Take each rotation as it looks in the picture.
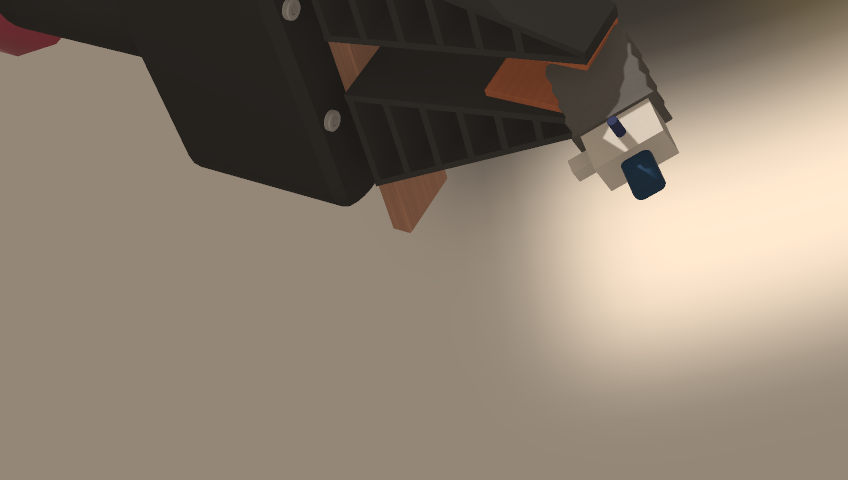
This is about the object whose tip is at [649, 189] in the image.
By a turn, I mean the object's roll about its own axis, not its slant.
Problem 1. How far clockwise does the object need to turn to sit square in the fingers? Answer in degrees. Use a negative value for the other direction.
18.5
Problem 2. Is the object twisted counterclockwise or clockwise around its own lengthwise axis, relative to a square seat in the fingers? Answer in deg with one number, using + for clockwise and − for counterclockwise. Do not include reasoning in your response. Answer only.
-18.5
